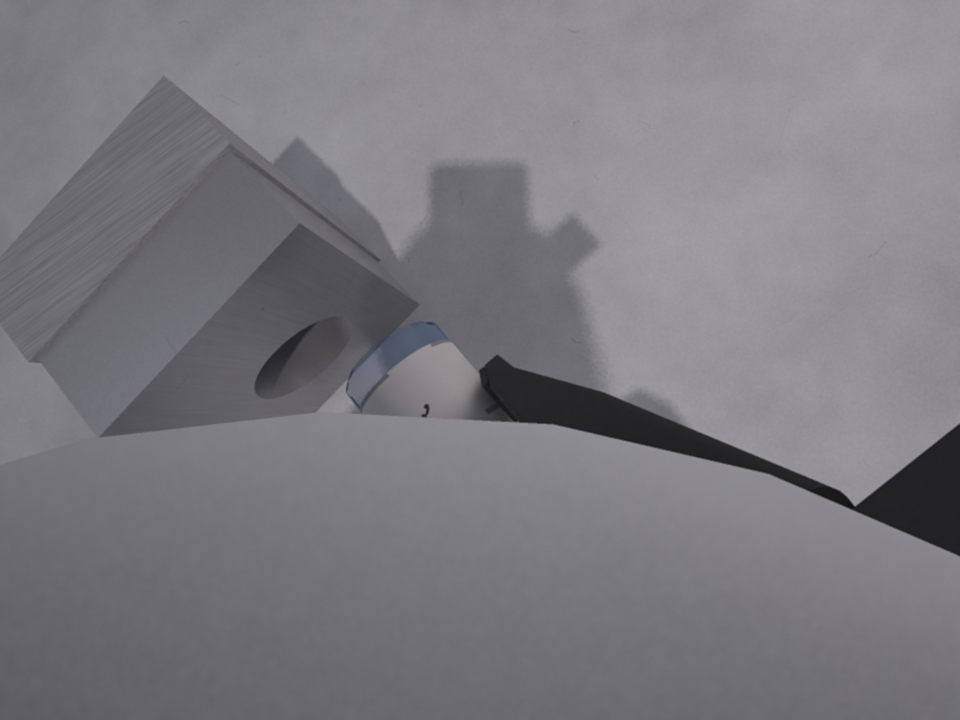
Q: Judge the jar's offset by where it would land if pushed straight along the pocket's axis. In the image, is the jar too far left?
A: No

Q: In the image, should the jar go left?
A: Yes

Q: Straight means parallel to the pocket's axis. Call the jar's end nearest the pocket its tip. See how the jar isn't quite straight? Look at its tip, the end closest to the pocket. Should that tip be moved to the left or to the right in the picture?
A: Left

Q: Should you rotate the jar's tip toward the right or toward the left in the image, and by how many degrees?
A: Toward the left, 4.6°

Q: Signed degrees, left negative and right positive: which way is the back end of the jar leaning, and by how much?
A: -4.6°

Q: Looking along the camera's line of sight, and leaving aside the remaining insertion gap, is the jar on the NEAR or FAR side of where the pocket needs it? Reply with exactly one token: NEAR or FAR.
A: NEAR
